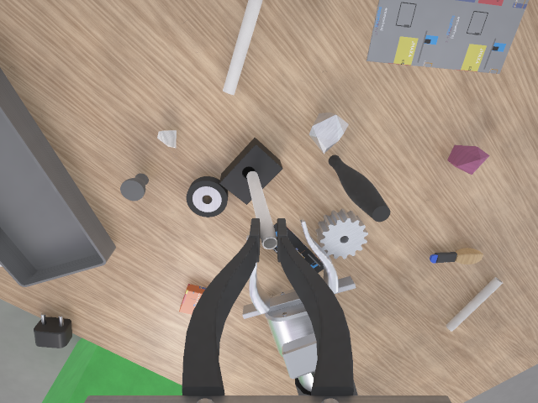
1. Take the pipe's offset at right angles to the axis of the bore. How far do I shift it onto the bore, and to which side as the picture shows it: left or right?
3.1 mm to the left
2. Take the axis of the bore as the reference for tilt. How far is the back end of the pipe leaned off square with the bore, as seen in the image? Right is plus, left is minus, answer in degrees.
5°
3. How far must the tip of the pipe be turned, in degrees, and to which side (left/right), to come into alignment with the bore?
5 degrees, right
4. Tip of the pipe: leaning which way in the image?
Left
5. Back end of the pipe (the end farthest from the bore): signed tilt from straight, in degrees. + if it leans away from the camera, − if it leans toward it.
5°
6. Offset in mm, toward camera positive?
-3.2 mm
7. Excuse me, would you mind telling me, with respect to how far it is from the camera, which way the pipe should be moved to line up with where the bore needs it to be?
Nearer the camera
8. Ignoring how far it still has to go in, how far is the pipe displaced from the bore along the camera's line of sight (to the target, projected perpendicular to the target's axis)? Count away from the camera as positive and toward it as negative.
+3.2 mm
